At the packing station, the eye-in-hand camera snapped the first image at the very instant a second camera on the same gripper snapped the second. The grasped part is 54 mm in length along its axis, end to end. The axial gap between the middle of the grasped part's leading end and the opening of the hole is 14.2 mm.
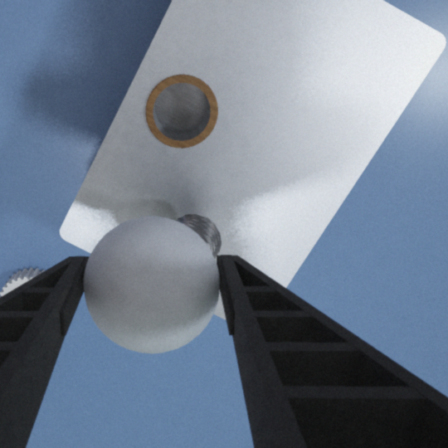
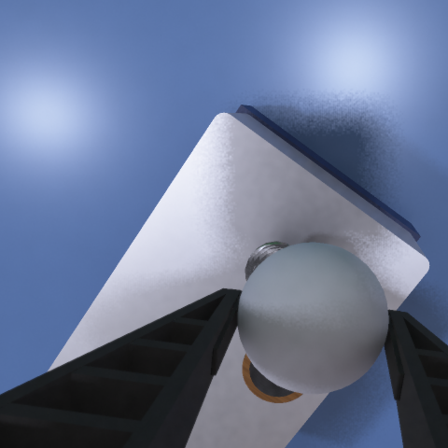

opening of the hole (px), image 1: [181, 112]
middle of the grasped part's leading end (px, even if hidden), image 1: [196, 238]
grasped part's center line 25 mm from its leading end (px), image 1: [168, 266]
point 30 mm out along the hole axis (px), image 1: [183, 124]
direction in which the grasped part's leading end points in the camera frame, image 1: [0.39, -0.28, 0.88]
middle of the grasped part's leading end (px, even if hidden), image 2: [273, 269]
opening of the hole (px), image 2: [277, 371]
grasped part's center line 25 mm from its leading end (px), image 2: [297, 299]
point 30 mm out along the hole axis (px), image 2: [267, 417]
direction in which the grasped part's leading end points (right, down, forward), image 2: [-0.27, -0.28, 0.92]
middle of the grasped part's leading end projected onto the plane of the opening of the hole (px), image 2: [278, 257]
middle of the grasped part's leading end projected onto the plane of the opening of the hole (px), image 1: [194, 224]
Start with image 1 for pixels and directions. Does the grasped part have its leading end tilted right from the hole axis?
yes
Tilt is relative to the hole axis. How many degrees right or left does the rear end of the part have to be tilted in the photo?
19.5° right.
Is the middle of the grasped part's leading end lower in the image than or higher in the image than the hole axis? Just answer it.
lower
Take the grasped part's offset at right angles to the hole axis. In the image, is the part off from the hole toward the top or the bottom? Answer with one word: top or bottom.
bottom
